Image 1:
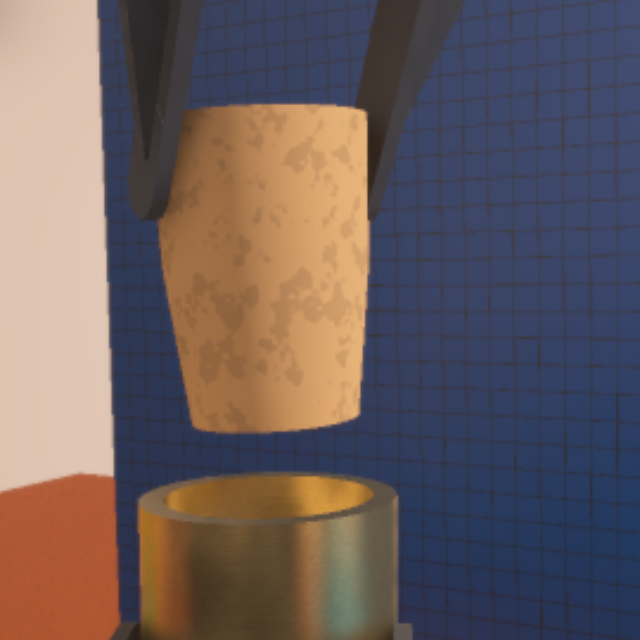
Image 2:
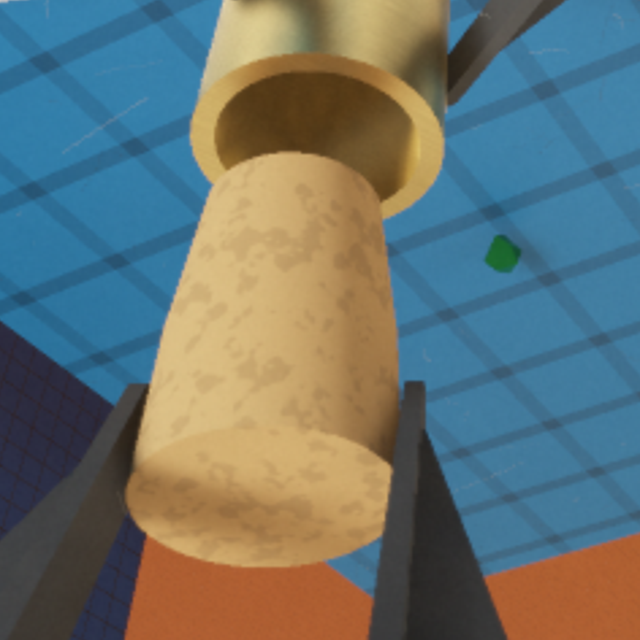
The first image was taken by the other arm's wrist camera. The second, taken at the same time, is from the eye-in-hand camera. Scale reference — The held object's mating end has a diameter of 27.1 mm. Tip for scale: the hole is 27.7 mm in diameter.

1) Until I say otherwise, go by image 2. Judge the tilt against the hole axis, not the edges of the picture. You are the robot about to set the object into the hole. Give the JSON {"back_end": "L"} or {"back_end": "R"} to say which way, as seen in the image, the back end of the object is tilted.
{"back_end": "R"}
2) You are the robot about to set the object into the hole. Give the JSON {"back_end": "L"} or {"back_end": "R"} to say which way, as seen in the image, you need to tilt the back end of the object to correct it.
{"back_end": "L"}
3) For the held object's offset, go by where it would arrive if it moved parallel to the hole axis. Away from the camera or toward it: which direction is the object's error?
Away from the camera.
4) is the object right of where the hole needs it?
no
